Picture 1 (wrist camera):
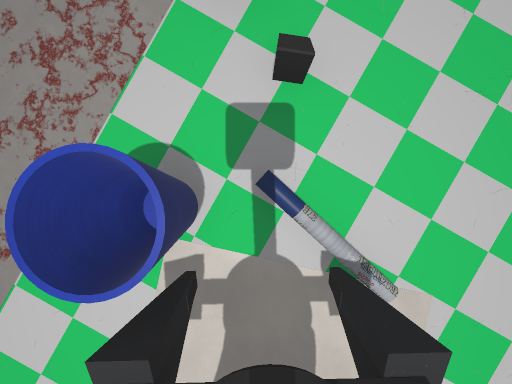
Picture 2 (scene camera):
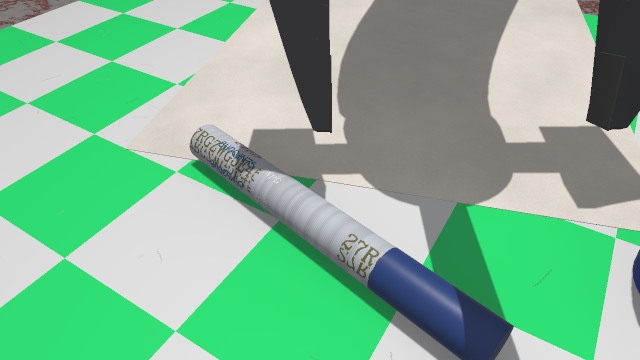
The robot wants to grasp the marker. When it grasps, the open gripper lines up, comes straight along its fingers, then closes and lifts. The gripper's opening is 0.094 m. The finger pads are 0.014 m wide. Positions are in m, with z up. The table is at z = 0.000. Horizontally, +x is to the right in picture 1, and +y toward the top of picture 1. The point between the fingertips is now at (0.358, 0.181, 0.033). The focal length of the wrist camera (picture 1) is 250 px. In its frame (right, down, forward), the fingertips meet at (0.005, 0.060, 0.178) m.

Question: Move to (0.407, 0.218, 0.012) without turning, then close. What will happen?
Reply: It slips out of the fingers as they lift.
